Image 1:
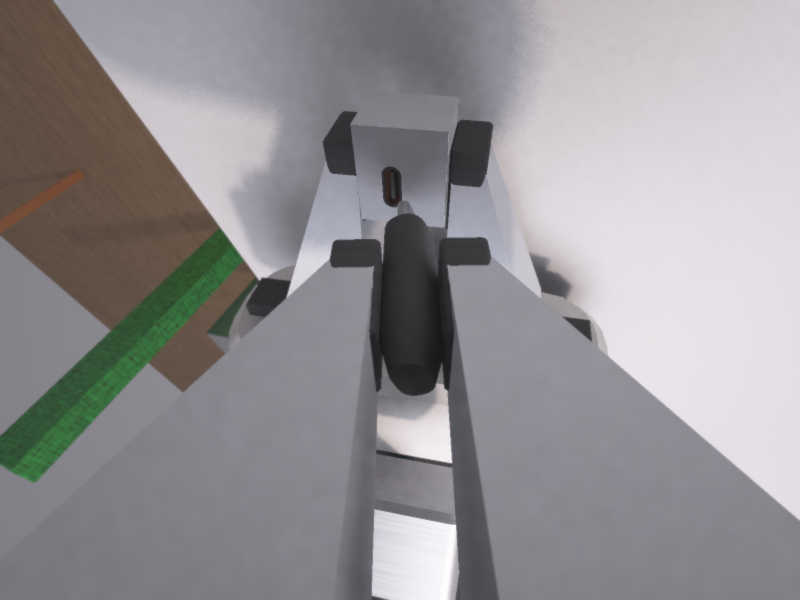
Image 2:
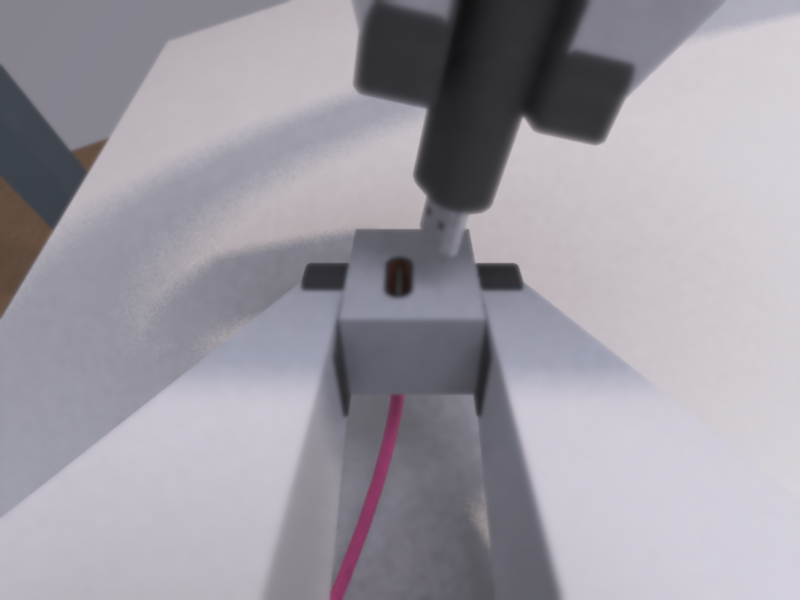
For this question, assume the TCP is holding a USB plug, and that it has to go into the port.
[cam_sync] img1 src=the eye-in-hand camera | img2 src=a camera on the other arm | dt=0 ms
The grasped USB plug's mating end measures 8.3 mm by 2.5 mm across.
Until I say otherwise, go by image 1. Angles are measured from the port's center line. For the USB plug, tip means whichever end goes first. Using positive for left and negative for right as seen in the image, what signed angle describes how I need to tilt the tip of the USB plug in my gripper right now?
-10°
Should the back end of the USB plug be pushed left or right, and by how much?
Left, 10°
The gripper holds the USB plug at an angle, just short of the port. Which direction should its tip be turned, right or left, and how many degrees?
Right, 10 degrees
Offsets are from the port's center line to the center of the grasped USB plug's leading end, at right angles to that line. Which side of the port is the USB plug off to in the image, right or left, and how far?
Right, 5.5 mm
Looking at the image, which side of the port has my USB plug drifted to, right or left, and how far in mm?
Right, 5.5 mm
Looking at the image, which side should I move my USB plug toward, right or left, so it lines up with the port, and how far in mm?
Left, 5.5 mm
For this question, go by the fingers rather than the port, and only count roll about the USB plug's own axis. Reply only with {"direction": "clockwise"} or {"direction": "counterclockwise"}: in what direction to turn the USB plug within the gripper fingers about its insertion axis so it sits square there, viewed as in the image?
{"direction": "clockwise"}
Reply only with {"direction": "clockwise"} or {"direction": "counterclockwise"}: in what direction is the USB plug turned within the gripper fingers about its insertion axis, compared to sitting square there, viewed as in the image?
{"direction": "counterclockwise"}
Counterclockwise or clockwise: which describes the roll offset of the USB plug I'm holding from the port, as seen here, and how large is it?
Counterclockwise, 23°.
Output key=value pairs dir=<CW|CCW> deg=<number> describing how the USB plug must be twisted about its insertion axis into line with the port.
dir=CW deg=23
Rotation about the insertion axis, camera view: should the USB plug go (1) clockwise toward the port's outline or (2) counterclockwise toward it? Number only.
1
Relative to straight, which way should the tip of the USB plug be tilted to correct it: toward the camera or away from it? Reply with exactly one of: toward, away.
toward
